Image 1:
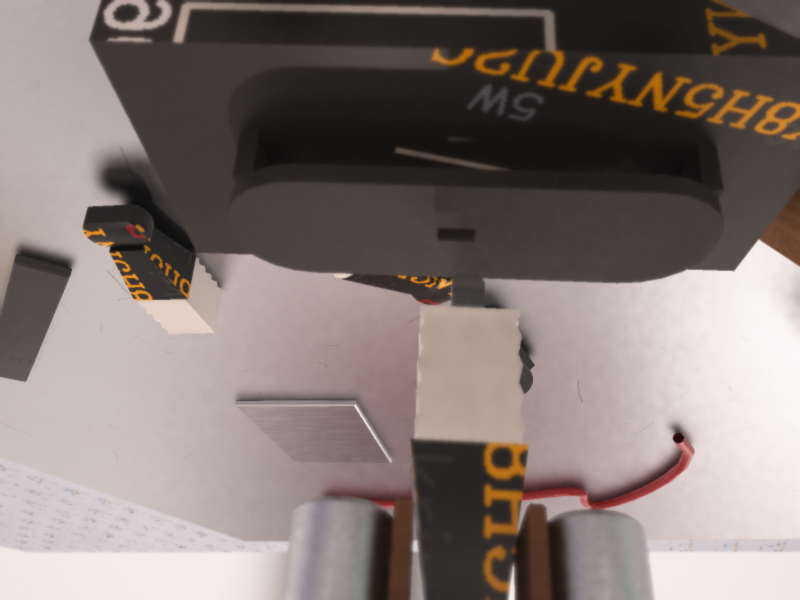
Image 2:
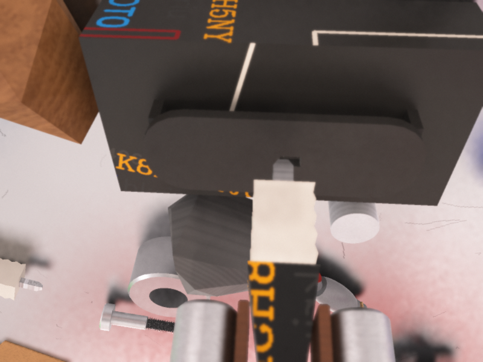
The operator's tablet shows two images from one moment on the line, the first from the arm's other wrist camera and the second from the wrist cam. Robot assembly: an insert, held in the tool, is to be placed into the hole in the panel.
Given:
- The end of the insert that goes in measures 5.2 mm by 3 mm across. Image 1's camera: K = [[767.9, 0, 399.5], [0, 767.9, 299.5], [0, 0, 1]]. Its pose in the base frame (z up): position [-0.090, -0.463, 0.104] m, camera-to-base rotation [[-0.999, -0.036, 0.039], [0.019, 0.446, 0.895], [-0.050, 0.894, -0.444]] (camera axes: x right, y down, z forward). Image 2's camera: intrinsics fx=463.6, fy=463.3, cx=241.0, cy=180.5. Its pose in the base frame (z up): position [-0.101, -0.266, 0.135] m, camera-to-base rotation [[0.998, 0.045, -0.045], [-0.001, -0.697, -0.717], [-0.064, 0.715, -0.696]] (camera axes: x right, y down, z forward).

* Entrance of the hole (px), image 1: [456, 234]
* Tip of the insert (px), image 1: [467, 274]
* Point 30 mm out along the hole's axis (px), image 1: [452, 413]
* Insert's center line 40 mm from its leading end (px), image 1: [465, 511]
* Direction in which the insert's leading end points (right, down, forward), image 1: [0.06, -0.81, 0.58]
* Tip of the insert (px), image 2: [282, 161]
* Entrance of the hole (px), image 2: [290, 161]
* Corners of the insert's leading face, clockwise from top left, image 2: [278, 159], [288, 159], [287, 163], [277, 162]
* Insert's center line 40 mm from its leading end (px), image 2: [281, 305]
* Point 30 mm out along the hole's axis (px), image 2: [291, 248]
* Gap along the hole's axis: 0.5 cm
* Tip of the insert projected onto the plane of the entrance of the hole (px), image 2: [283, 149]
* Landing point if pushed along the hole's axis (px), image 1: [468, 249]

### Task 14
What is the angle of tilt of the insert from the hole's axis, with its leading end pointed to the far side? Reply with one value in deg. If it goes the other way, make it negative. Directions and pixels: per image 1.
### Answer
+9

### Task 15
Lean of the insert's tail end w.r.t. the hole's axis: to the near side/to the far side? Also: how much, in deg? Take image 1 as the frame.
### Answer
Near side, 9°

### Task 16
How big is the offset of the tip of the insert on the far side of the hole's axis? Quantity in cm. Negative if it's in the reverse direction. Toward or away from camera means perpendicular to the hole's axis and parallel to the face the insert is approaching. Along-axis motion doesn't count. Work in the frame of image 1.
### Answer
+0.5

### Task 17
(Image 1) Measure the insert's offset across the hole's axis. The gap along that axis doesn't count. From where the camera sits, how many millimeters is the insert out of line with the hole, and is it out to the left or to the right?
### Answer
2 mm, to the right

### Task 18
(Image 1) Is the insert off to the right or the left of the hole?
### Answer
It's off to the right.
